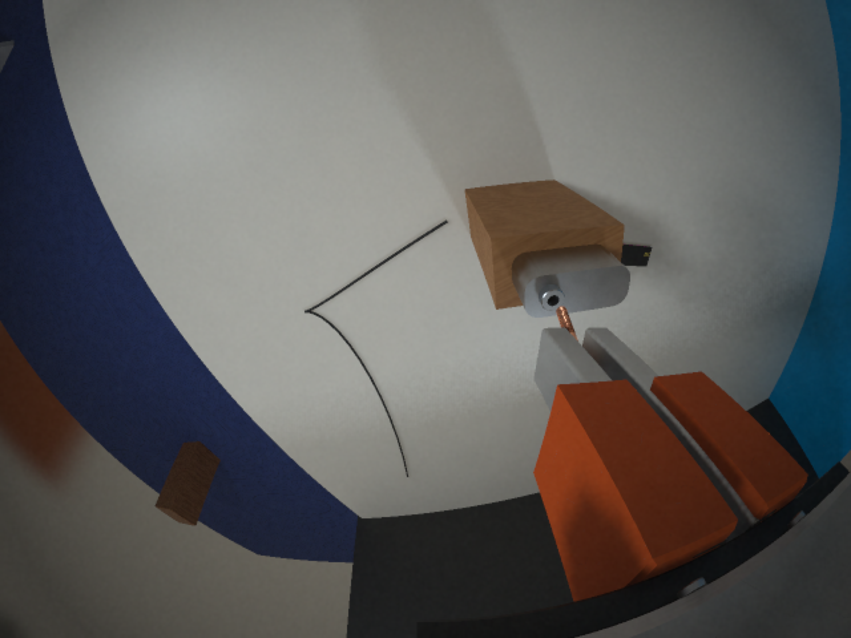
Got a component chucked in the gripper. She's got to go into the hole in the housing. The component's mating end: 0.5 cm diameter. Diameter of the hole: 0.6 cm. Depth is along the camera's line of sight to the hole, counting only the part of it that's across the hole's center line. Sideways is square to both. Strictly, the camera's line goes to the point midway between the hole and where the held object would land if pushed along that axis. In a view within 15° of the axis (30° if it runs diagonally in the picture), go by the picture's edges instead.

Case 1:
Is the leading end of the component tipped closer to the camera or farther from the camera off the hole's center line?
farther

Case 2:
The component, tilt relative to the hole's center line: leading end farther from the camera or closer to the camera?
farther

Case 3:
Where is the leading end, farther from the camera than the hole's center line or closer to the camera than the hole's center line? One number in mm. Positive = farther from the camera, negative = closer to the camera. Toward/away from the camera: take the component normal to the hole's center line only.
-1

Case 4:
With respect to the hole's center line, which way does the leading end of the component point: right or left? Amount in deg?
6° right

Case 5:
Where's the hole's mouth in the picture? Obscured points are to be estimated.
[553, 300]

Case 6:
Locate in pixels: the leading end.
[561, 310]

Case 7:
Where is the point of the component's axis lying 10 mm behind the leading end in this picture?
[565, 323]

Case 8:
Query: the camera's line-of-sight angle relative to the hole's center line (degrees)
38

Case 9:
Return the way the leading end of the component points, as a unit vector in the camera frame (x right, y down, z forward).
[0.14, -0.57, 0.81]

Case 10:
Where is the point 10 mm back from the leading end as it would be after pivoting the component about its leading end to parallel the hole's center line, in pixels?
[568, 323]

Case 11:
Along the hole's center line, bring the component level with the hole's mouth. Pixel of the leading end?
[554, 298]

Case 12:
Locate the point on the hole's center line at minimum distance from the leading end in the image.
[560, 312]
